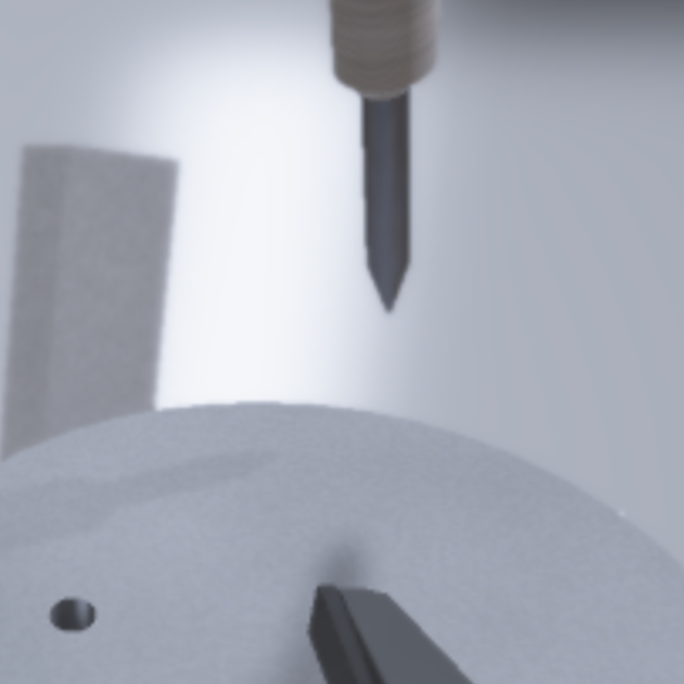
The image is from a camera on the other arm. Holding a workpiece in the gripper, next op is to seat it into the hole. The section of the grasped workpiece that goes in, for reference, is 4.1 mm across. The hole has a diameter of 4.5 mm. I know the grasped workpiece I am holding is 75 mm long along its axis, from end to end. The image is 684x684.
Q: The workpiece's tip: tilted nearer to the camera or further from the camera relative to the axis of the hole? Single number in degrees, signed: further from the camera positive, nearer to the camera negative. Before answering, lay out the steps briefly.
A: If it were straight, the workpiece would be seen about 55° from end-on
It's seen about 49° from end-on
Its tail end leans 55 - 49 = 6° nearer to the camera, so its tip points further from the camera
=> 6
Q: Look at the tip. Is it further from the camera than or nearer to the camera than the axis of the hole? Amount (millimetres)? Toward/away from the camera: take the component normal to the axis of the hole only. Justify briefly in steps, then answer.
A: Tip at (389, 312), hole at (72, 614)
Gap along the axis ≈ 15.4 mm
Pushed straight in, it lands at (370, 434)
Its miss has a component of 196.0 px further from the camera
Scale that way ≈ 6.88 px/mm
Offset = 196.0 / 6.88 = 28.5 mm
=> further, 28.5 mm
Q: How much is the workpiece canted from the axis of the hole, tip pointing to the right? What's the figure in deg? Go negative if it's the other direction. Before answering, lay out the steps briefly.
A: Tip at (389, 312)
30 mm back along its center line: (383, 27)
If it were straight, that would be at (436, 6)
The difference has a component of 53.7 px to the left
At about 12.91 px/mm, that's 53.7 / 12.91 = 4.2 mm
Its tail end leans asin(4.2 / 30) = 8° that way, so its tip points to the right
=> 8
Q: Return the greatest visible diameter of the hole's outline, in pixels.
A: 47 px
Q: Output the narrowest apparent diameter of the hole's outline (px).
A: 35 px
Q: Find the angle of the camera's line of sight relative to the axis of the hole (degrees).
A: 42°
